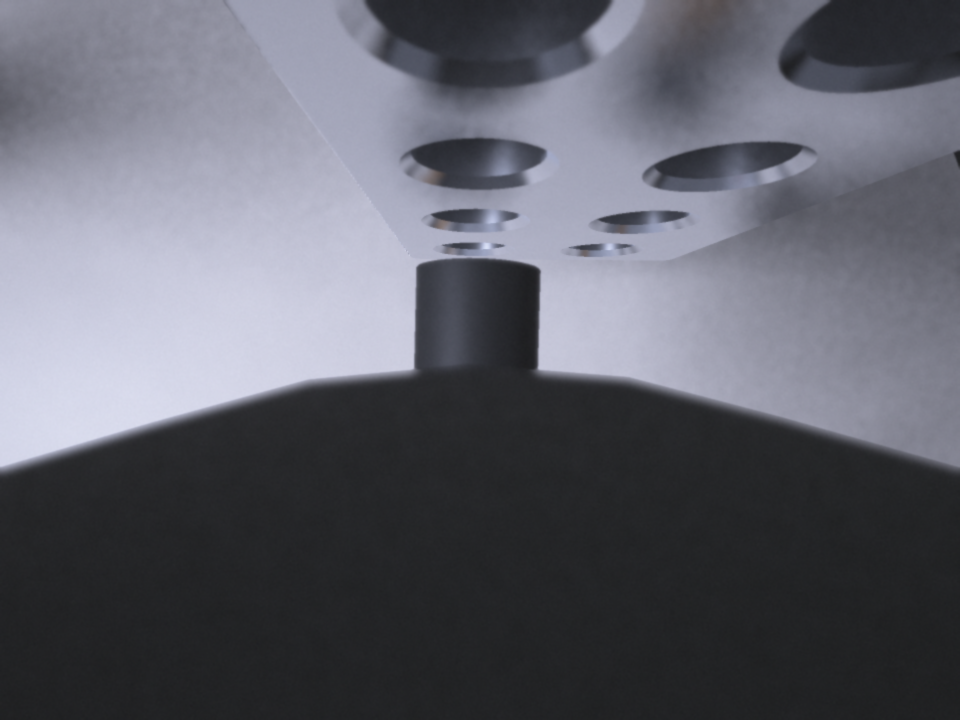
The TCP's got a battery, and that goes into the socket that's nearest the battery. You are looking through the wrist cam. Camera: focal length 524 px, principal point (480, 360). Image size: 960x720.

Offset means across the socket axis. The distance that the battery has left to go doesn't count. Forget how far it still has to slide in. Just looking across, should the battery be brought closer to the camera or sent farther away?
closer

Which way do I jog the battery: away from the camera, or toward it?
toward

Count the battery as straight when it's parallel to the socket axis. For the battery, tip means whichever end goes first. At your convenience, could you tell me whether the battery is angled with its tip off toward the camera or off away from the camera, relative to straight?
Away
